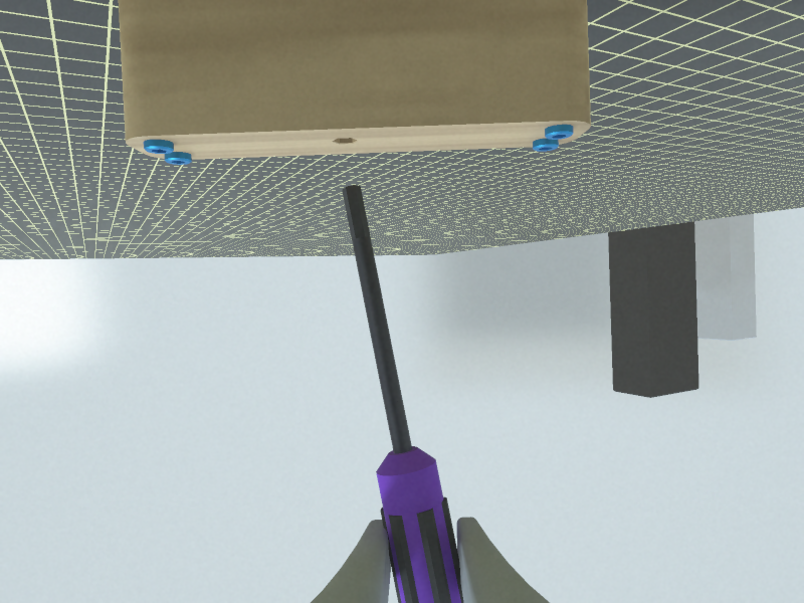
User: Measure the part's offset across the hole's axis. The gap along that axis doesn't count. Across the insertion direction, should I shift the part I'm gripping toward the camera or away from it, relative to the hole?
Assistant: I should shift it toward the camera.

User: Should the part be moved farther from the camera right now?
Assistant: No

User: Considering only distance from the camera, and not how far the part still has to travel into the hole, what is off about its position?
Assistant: It is too far from the camera

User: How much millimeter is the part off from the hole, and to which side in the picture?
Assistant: 0.7 mm to the right

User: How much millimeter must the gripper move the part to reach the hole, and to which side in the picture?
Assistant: 0.7 mm to the left

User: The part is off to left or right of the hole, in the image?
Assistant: Right

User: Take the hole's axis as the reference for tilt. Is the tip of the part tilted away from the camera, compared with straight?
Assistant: Yes

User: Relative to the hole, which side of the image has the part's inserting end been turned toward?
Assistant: Left

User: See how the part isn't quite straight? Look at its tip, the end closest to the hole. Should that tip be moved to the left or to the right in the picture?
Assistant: Right

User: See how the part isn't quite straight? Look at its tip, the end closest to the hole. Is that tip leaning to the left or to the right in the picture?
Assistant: Left
